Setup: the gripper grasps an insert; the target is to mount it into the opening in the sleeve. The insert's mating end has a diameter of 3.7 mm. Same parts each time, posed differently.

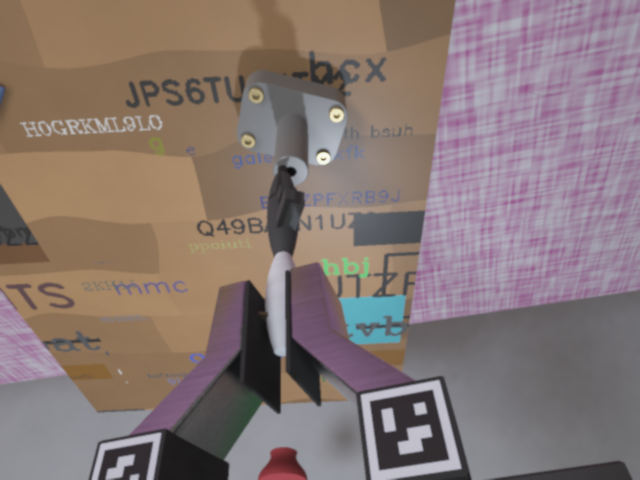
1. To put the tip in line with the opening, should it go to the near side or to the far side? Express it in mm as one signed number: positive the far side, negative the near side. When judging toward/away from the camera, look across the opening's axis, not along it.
2
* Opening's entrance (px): x=290, y=171

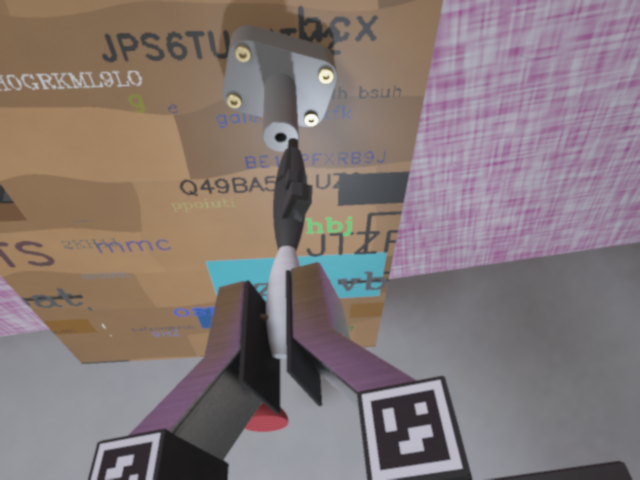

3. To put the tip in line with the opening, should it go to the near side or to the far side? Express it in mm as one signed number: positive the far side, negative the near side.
6
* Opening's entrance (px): x=280, y=137

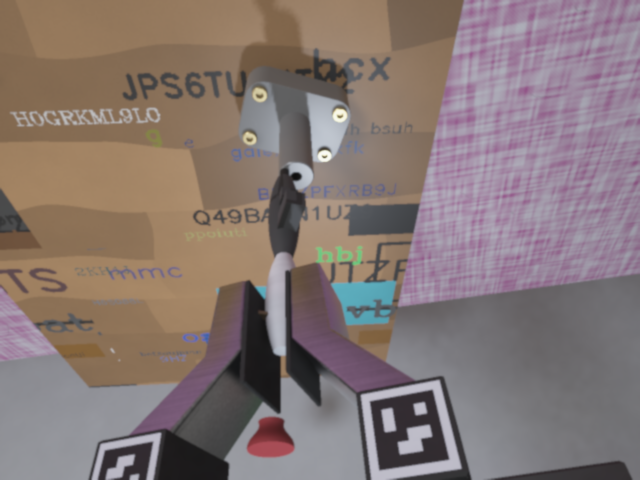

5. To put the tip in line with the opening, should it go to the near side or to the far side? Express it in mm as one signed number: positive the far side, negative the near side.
3
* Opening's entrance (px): x=296, y=176

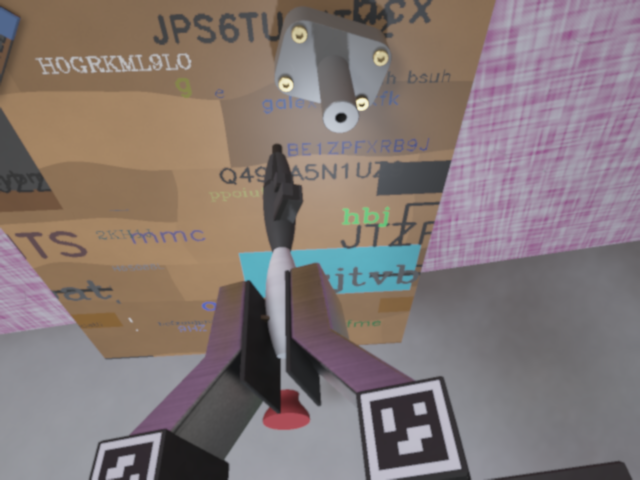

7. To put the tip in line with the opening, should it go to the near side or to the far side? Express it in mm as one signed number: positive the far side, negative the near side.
-2
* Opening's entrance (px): x=341, y=117

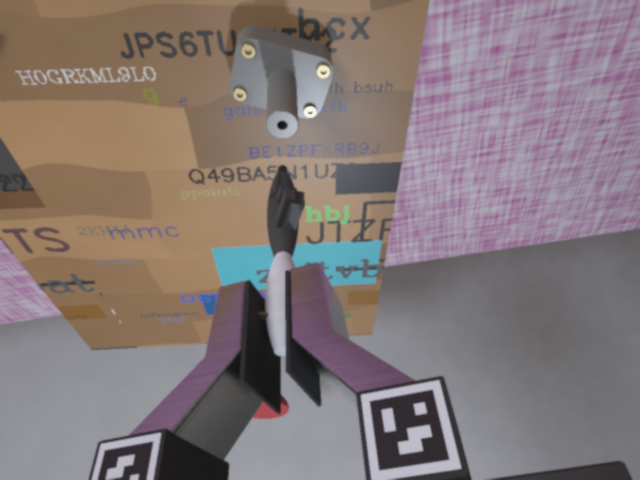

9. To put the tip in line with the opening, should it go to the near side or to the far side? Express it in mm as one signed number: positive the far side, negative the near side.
0
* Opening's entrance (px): x=282, y=125

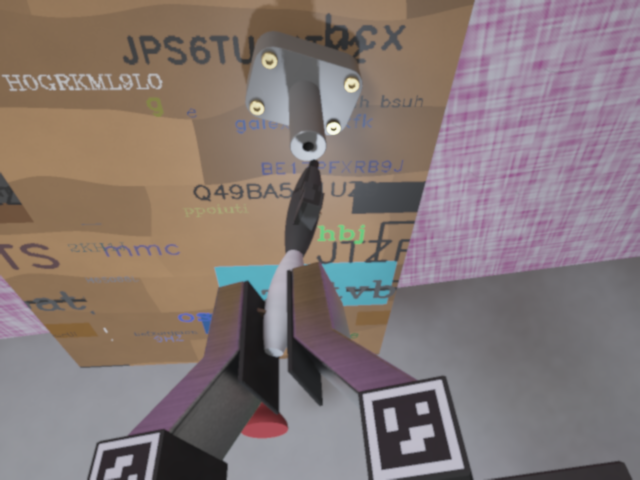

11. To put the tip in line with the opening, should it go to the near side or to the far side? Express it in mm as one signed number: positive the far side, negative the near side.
-4
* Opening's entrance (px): x=308, y=146

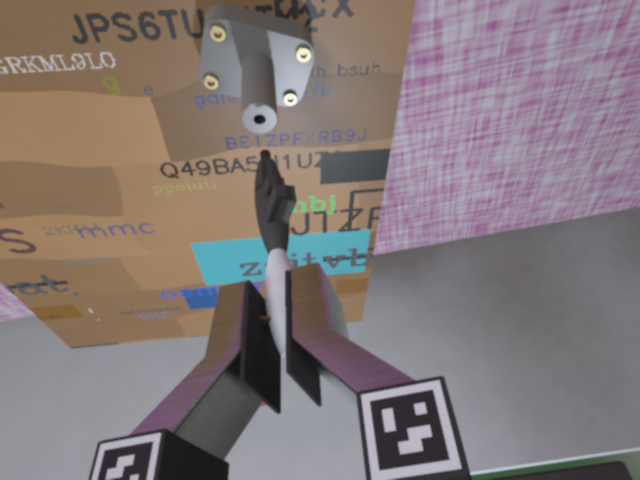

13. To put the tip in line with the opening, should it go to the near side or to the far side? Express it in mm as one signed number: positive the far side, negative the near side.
-4
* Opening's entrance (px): x=259, y=119

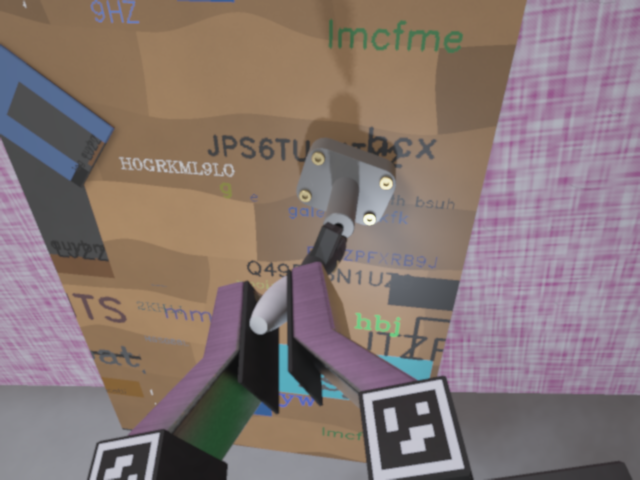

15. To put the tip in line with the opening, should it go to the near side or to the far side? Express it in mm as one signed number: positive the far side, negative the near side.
2
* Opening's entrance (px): x=338, y=227
